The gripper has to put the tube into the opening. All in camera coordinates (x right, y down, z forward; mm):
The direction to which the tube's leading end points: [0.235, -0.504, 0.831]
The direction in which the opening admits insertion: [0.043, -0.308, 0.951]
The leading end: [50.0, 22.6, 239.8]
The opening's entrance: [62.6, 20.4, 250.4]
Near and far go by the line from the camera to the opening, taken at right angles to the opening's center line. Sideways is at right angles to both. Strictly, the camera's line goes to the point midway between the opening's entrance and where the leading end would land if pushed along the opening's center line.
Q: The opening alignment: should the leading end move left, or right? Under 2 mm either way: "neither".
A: Right
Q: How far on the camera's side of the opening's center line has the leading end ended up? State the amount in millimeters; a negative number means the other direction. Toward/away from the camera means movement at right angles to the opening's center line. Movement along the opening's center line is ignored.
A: 6.4
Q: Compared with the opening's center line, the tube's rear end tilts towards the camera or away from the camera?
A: Away
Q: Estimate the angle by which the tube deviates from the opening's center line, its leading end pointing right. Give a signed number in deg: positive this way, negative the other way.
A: 16
